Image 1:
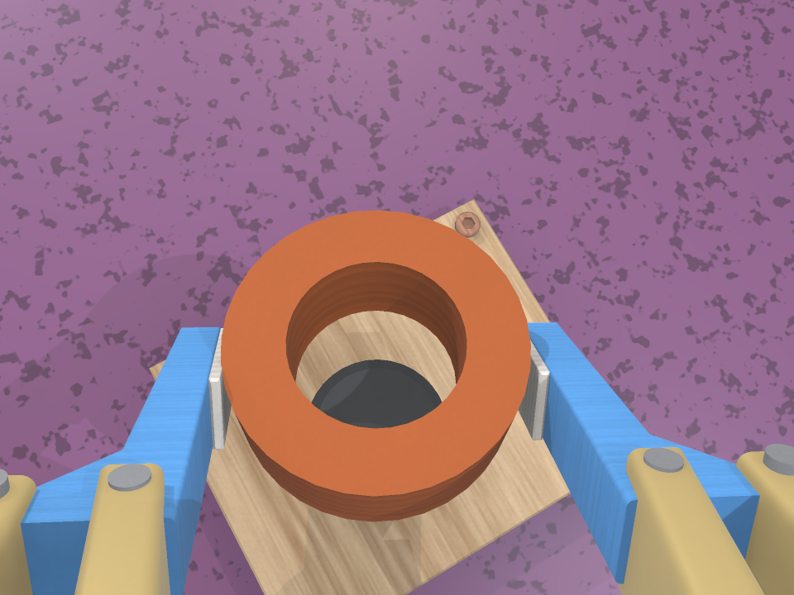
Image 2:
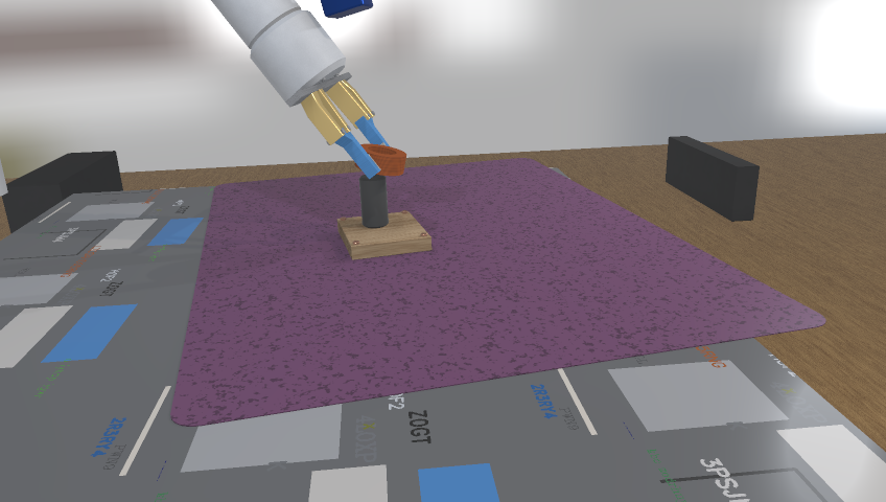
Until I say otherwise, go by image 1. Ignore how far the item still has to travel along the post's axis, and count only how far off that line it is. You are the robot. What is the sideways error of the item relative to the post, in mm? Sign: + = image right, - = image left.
-0.7 mm

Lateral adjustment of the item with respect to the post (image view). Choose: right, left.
Right

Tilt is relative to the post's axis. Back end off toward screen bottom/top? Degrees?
Toward screen top, 12°

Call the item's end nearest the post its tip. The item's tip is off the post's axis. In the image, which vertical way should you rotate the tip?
Up

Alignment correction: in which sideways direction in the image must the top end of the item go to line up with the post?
Right

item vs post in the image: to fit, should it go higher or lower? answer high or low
low

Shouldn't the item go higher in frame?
No

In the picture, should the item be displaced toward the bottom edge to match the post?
Yes
